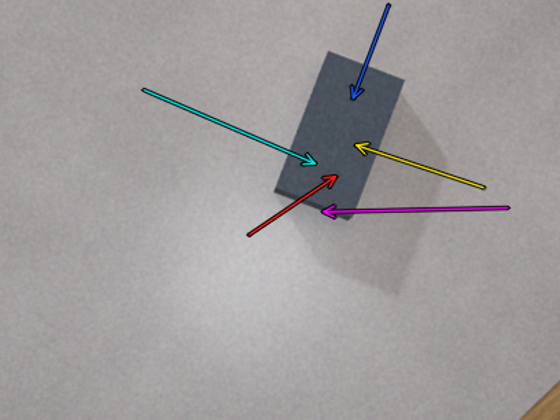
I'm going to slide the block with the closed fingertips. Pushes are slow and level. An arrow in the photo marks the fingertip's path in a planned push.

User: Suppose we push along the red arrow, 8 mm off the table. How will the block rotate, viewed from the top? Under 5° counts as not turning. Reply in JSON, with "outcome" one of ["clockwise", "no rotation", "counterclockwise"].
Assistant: {"outcome": "counterclockwise"}
